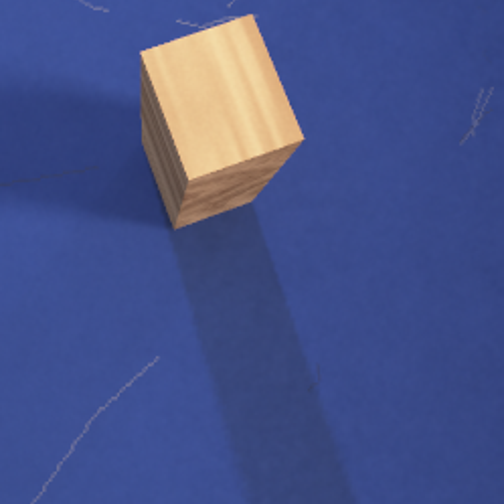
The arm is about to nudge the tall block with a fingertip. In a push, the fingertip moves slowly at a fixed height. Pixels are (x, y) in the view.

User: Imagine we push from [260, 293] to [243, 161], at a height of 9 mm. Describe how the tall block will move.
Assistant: It slides, and turns counterclockwise by about 50° (seen from above).

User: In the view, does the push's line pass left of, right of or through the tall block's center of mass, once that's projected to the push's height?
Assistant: Right of it

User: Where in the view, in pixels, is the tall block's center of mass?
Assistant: [206, 140]

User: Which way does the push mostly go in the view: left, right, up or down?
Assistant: up
